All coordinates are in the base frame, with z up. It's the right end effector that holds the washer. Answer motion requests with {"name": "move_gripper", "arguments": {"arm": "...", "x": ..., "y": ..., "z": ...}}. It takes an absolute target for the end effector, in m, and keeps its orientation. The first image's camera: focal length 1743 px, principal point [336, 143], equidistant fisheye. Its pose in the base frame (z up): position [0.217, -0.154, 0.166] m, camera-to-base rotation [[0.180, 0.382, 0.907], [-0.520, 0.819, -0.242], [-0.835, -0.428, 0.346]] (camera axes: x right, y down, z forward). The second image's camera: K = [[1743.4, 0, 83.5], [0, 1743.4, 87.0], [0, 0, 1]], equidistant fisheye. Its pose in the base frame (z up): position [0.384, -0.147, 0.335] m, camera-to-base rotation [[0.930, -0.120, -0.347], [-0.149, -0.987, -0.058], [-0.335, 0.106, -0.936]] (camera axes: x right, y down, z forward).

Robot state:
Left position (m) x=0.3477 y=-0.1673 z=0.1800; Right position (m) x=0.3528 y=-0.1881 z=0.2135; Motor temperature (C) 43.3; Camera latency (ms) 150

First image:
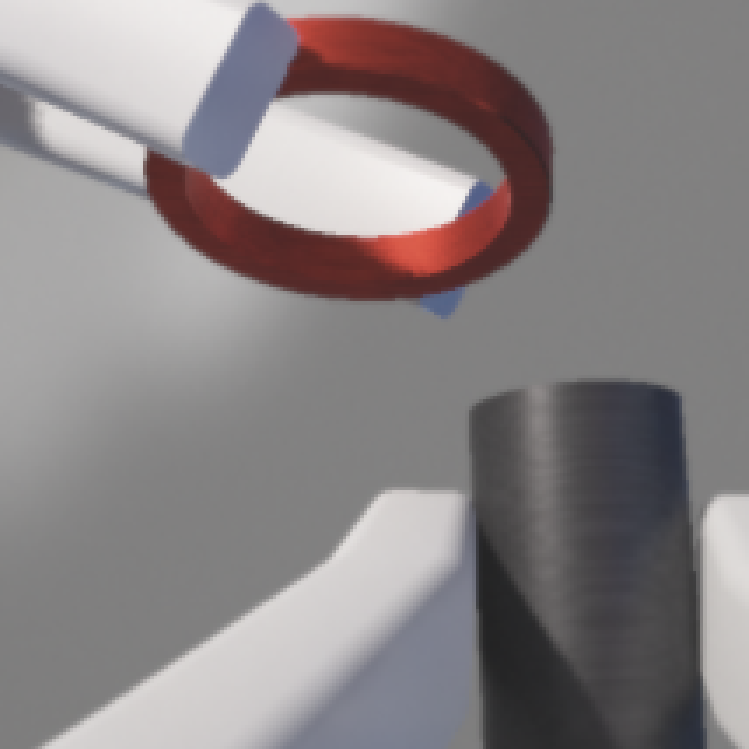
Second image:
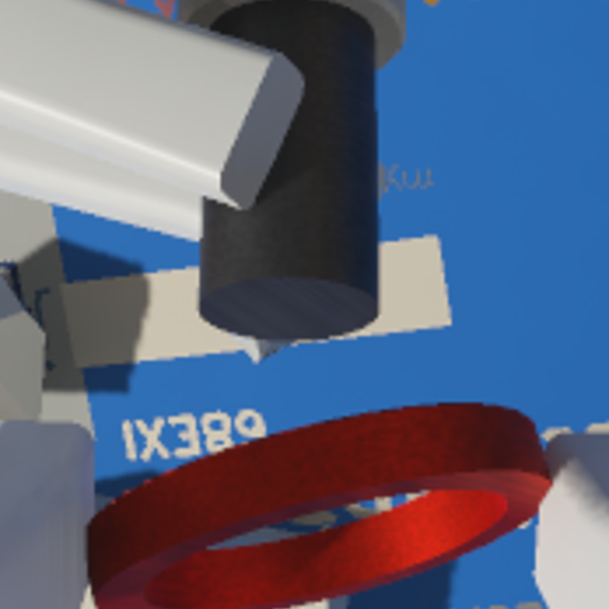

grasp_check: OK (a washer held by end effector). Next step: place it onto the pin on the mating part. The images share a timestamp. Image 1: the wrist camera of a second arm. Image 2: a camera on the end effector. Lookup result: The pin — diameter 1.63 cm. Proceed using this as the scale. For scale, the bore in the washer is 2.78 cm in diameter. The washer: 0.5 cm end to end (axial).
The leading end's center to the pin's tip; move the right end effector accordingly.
{"name": "move_gripper", "arguments": {"arm": "right", "x": 0.3459, "y": -0.1800, "z": 0.1864}}

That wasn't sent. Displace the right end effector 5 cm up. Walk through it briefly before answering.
Now at x=0.3528 y=-0.1881 z=0.2135
Move by x=0.0000 y=0.0000 z=0.0500
x: 0.3528 + 0.0000 = 0.3528
y: -0.1881 + 0.0000 = -0.1881
z: 0.2135 + 0.0500 = 0.2635
Answer: {"name": "move_gripper", "arguments": {"arm": "right", "x": 0.3528, "y": -0.1881, "z": 0.2635}}
